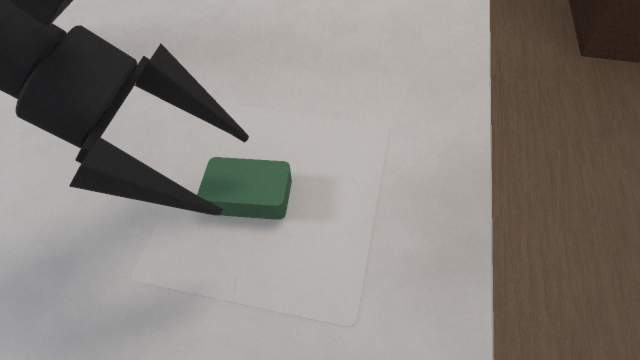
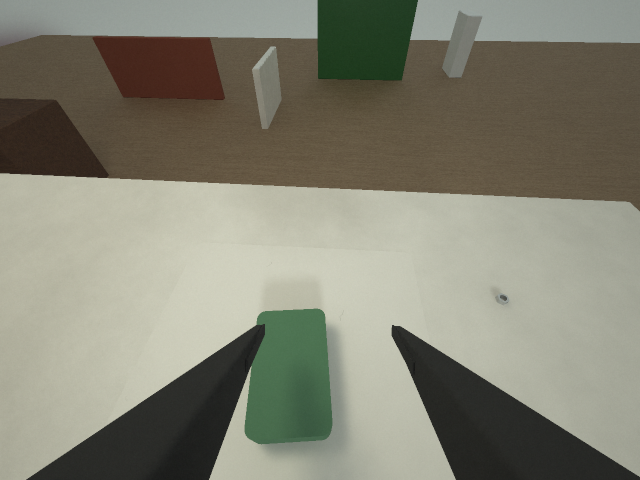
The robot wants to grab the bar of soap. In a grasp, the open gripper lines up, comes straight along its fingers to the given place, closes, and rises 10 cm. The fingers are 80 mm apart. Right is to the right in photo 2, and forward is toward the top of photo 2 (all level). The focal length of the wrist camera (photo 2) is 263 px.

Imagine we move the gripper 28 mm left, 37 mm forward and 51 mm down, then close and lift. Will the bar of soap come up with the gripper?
Yes

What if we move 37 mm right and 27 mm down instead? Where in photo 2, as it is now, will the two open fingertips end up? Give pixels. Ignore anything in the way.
(322, 344) and (436, 345)

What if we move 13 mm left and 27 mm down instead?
(253, 345) and (365, 346)

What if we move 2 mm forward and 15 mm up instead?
(261, 314) and (395, 316)
